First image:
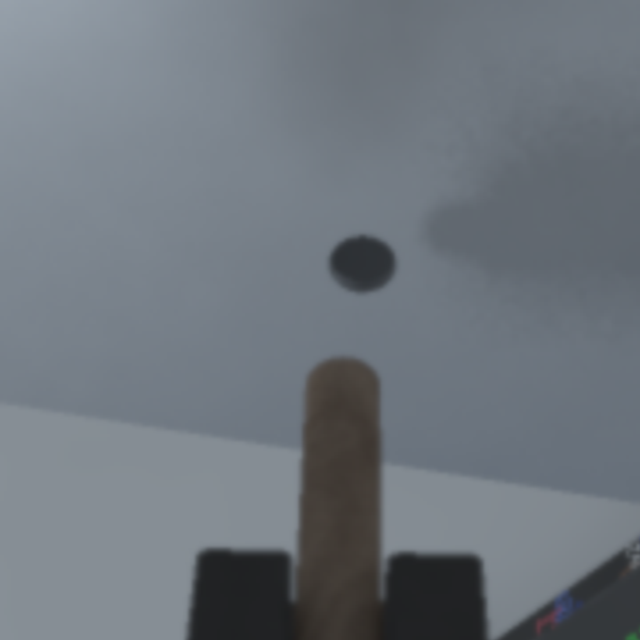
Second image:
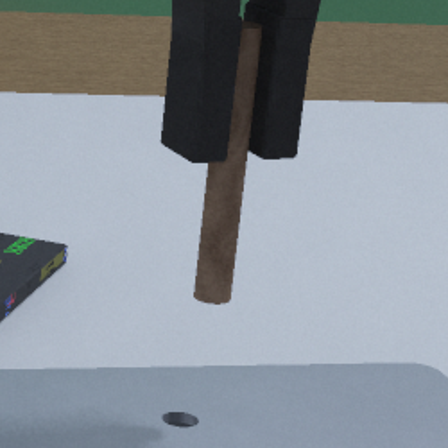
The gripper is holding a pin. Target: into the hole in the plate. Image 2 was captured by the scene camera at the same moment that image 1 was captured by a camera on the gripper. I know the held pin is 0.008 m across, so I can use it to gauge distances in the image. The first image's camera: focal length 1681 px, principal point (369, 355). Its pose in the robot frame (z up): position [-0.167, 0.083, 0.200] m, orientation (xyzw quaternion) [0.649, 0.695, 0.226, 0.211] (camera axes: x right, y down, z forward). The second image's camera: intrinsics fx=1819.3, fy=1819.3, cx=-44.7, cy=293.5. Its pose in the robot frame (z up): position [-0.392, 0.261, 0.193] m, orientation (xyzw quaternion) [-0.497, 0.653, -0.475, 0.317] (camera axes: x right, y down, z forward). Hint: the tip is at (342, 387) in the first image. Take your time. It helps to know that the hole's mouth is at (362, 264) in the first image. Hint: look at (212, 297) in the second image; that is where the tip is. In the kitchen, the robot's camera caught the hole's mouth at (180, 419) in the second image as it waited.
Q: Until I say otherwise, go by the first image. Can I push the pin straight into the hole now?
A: Not yet. Move the pin 2.0 mm right and 4.5 mm to the far side. Then slide it straight in.
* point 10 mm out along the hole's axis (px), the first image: (362, 311)
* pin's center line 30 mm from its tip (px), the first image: (339, 586)
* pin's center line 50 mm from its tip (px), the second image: (237, 71)
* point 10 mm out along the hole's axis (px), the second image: (184, 378)
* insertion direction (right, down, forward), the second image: [-0.06, 0.94, 0.35]
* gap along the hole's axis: 30.7 mm
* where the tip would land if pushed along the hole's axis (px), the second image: (197, 426)
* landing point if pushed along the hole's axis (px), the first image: (346, 232)
